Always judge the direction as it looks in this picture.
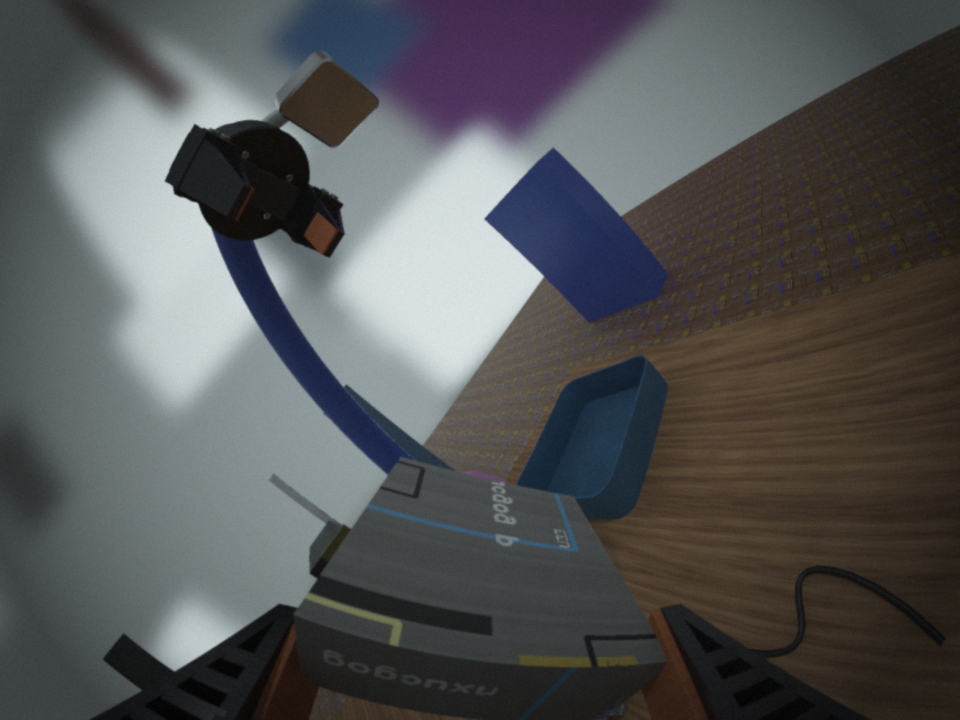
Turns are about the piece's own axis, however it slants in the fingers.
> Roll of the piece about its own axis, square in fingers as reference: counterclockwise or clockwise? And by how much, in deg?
16° clockwise
